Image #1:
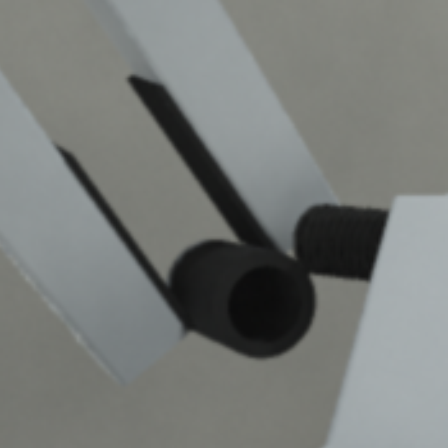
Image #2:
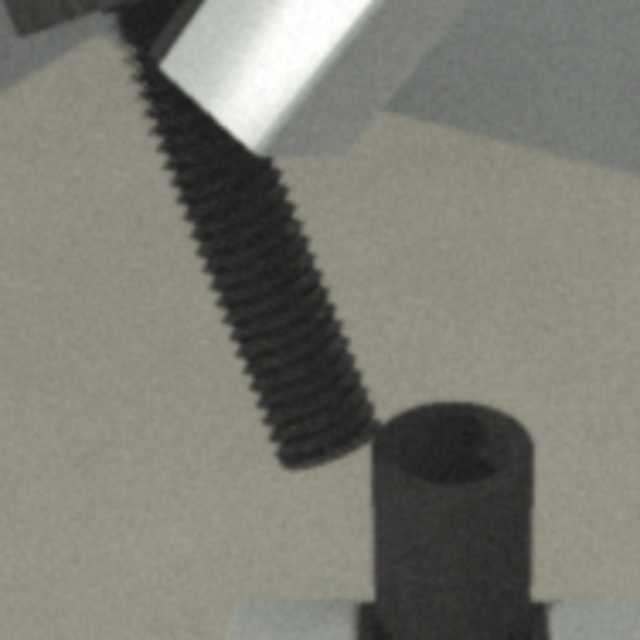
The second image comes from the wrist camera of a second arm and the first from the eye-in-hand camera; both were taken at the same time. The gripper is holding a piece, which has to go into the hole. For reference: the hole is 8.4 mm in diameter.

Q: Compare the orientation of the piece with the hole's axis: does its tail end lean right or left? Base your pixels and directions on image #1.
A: right

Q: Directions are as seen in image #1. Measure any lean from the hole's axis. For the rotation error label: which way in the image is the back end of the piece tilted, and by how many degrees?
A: Right, 29°

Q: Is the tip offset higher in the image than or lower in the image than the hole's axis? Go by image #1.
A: higher

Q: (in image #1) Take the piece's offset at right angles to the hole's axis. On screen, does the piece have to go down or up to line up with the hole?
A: Down

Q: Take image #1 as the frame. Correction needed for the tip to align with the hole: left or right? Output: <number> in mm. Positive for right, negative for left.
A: -5

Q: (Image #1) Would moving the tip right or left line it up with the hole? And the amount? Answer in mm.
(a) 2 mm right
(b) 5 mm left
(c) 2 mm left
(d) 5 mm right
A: b

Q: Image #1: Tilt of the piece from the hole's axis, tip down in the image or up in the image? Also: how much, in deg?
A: up, 3°

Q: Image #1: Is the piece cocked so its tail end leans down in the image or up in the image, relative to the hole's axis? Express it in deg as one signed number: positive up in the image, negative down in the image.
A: -3

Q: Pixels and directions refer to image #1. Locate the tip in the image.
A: [316, 238]

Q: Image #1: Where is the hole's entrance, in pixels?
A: [265, 304]

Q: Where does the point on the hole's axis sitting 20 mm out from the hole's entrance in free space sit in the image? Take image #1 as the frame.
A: [312, 320]

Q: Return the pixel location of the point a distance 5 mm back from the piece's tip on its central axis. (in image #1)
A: [347, 242]

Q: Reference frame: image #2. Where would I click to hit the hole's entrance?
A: [452, 449]

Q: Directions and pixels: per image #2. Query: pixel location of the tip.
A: [332, 448]

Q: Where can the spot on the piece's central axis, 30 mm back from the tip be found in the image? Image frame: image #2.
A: [175, 50]

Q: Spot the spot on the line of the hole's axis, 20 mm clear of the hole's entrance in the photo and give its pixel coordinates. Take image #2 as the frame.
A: [452, 209]

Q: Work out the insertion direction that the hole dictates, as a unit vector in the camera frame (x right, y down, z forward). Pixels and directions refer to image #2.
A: [0.00, 0.88, 0.48]

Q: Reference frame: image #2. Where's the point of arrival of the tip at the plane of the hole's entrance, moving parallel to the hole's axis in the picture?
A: [332, 469]

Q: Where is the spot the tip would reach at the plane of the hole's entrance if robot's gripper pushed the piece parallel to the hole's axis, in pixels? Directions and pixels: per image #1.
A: [311, 238]

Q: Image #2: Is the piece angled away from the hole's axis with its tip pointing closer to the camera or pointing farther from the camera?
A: closer

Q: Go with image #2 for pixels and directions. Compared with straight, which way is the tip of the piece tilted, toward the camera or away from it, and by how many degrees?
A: Toward the camera, 21°
